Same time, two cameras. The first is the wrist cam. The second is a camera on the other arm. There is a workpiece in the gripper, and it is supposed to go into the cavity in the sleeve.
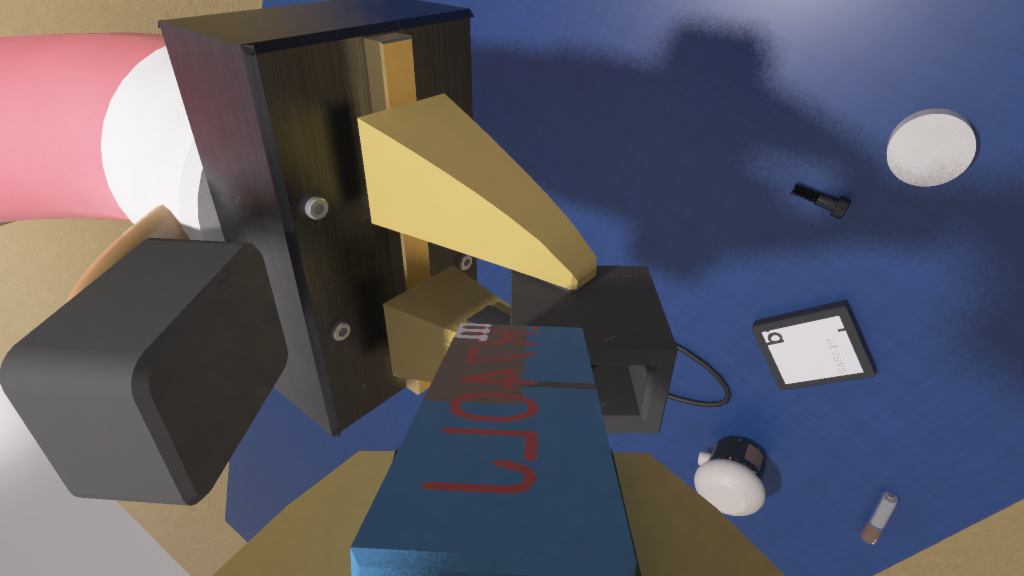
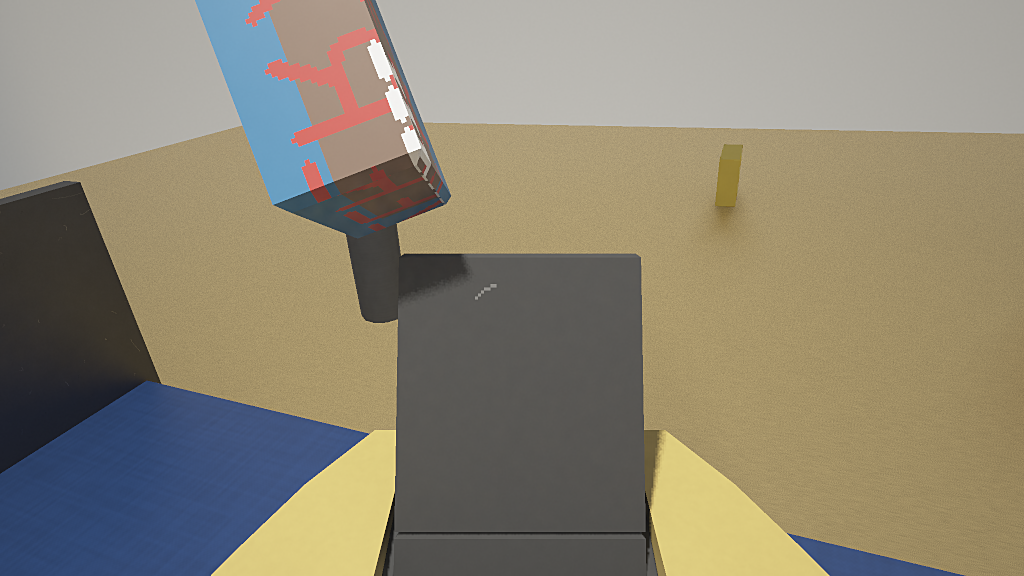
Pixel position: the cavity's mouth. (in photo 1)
(589, 394)
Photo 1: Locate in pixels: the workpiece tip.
(520, 358)
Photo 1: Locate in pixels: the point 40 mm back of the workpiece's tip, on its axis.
(504, 501)
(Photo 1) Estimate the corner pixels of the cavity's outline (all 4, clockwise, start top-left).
(534, 368), (651, 369), (641, 419), (532, 418)
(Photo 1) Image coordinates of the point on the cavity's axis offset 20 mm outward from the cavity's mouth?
(604, 489)
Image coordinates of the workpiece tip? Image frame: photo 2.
(382, 208)
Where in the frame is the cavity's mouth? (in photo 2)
(520, 270)
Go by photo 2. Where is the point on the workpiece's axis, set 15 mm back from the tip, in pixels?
(322, 51)
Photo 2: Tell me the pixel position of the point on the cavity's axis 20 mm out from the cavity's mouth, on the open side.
(520, 94)
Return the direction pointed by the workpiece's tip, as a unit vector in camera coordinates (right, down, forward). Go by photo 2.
[0.36, 0.93, -0.02]
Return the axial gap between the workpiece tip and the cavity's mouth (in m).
0.0042 m
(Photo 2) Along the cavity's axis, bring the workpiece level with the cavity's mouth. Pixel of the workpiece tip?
(381, 255)
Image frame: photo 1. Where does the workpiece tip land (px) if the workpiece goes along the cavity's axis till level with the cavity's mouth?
(520, 341)
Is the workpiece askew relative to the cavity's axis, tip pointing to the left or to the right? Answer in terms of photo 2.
right
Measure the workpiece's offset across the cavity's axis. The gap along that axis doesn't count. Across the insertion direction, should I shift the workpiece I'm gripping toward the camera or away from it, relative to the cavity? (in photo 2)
I should shift it away from the camera.
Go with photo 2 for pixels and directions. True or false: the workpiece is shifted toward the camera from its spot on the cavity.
True
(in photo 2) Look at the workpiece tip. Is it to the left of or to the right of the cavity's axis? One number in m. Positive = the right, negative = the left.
-0.0135
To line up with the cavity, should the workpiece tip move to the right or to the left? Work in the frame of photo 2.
right
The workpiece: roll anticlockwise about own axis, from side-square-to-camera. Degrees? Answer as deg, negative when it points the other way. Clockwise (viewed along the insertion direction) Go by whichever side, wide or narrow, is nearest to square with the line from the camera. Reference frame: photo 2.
-9.1
